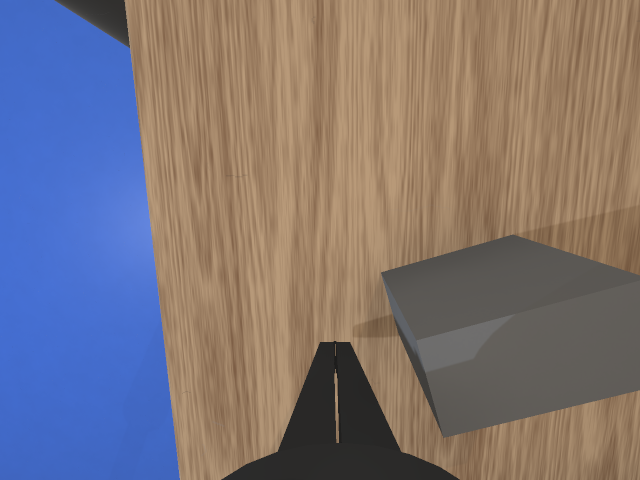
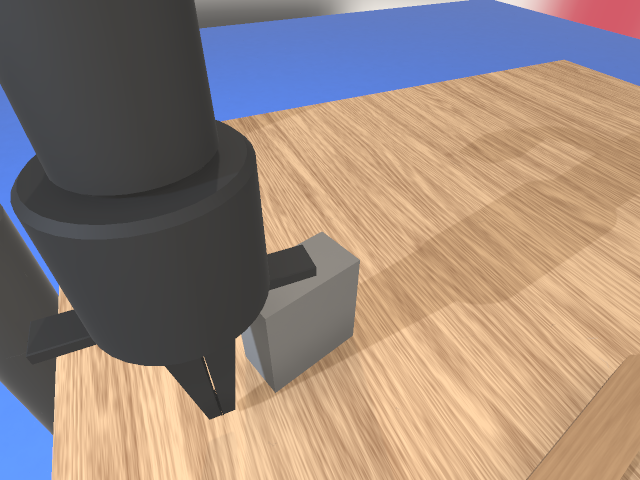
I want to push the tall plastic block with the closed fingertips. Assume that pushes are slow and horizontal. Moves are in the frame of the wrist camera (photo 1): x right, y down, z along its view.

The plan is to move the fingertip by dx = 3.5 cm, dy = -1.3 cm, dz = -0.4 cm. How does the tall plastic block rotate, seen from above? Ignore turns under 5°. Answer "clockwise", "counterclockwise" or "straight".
straight
